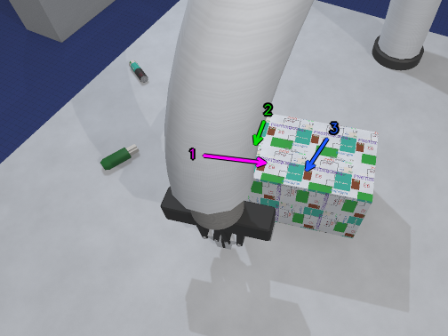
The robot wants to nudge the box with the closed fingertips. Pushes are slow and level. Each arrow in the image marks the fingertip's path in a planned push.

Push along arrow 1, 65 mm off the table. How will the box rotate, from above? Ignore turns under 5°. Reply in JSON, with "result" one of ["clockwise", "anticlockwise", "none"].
{"result": "none"}
